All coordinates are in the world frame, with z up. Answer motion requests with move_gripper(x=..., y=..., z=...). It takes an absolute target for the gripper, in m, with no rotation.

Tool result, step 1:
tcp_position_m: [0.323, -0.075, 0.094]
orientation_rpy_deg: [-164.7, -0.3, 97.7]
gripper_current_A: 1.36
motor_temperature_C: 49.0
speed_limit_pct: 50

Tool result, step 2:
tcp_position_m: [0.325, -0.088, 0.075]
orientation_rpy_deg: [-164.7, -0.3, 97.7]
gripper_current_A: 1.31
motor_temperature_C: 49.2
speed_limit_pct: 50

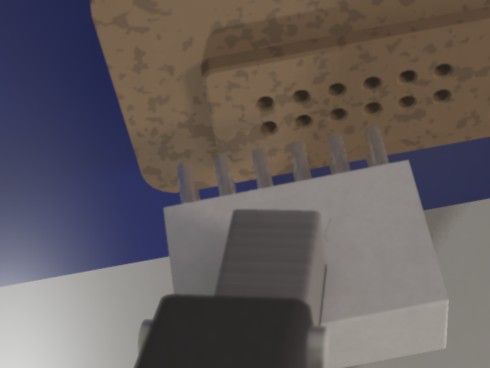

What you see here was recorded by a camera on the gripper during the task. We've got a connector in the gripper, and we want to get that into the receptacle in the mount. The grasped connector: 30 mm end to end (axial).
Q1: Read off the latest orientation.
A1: [-164.7, -0.3, 97.7]

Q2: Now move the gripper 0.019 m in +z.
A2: move_gripper(x=0.325, y=-0.088, z=0.094)

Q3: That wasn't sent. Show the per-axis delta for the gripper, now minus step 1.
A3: [0.002, -0.013, -0.019]
